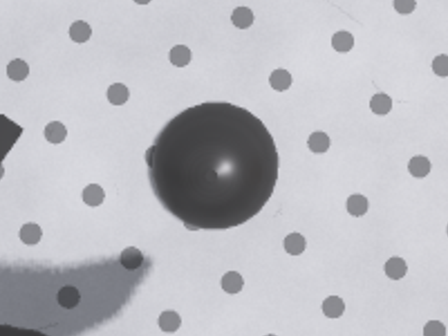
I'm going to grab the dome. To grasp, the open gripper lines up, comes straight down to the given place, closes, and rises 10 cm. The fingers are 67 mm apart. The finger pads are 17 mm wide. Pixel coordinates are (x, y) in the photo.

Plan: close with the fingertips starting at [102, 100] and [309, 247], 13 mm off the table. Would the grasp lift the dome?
No.
